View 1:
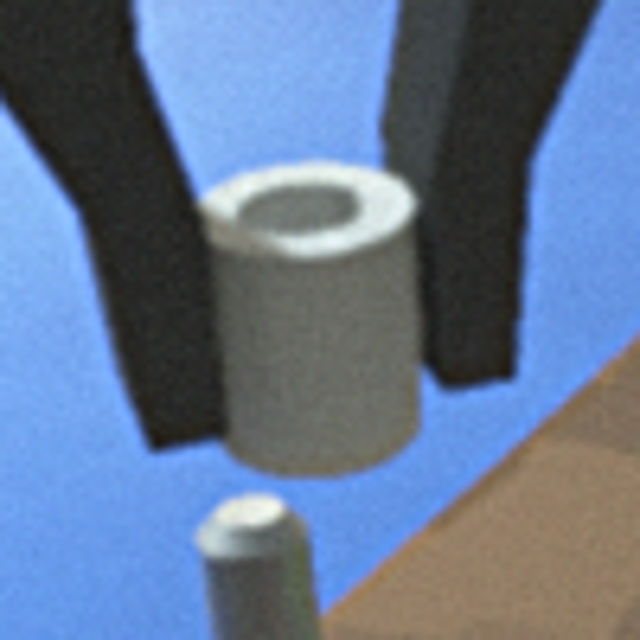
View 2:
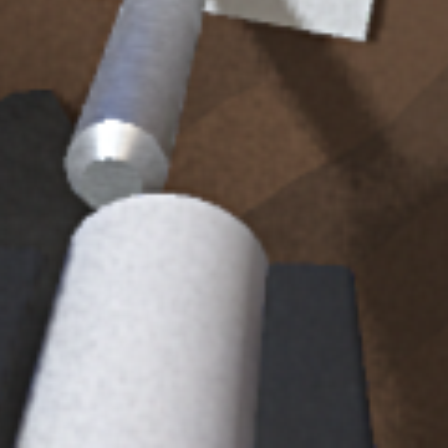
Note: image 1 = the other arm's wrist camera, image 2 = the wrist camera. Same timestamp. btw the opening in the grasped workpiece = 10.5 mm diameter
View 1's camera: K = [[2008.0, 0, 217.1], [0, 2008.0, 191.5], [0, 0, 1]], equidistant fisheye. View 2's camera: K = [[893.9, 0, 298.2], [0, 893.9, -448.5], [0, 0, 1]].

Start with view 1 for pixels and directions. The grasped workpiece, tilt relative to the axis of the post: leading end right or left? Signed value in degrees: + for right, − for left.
-2
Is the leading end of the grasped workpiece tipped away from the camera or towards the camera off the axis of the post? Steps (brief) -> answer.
If it were straight, the grasped workpiece would be seen about 67° from end-on
It's seen about 59° from end-on
Its tail end leans 67 - 59 = 8° towards the camera, so its leading end points away from the camera
So: away
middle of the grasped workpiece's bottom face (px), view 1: (319, 427)
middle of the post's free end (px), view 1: (249, 510)
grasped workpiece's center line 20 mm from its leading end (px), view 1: (302, 210)
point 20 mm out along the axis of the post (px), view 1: (219, 290)
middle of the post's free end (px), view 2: (111, 185)
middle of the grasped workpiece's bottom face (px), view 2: (168, 268)
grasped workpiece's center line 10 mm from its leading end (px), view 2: (145, 407)
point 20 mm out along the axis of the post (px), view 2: (42, 420)
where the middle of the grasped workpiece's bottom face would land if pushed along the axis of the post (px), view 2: (181, 200)
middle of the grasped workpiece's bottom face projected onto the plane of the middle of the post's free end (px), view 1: (328, 500)
